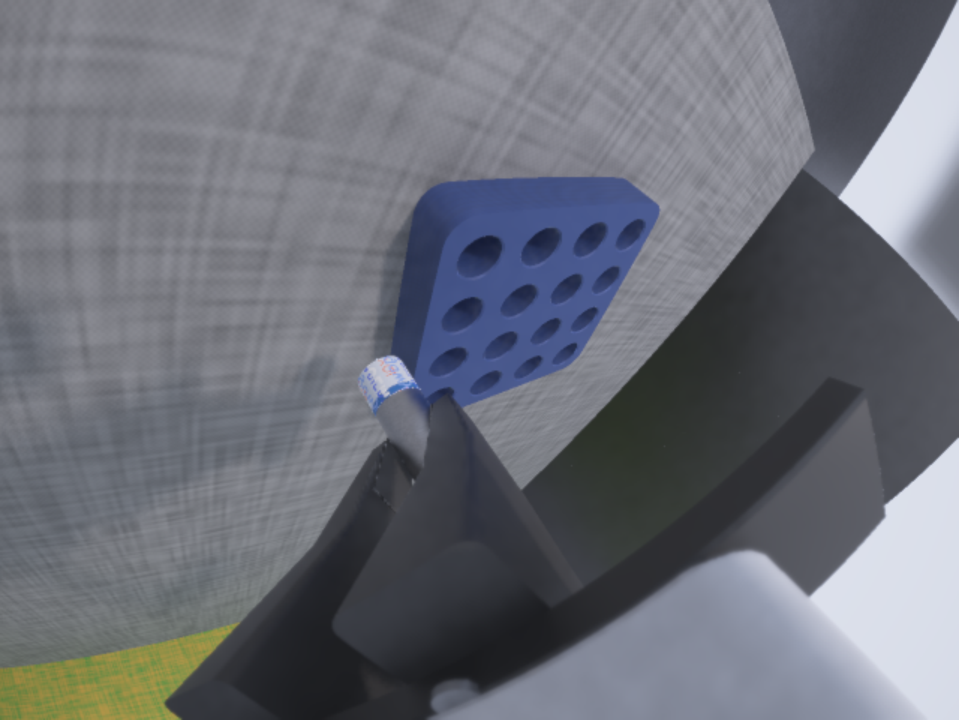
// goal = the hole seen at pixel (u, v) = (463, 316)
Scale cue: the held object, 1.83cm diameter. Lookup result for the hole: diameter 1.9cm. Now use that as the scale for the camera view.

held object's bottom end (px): (379, 373)
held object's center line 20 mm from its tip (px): (405, 415)
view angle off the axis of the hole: 56.7°
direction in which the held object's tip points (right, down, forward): [-0.55, -0.70, 0.46]
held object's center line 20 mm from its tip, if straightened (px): (403, 416)
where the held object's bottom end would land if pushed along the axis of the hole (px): (370, 355)
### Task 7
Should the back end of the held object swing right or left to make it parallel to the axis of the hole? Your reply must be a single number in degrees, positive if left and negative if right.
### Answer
2.2
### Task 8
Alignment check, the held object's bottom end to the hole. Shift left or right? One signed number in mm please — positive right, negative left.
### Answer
39
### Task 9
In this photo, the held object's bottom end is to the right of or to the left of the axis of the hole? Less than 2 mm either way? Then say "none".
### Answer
left
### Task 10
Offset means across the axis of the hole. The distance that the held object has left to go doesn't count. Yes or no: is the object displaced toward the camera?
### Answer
Yes
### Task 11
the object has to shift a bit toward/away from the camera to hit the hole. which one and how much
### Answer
away, 12 mm
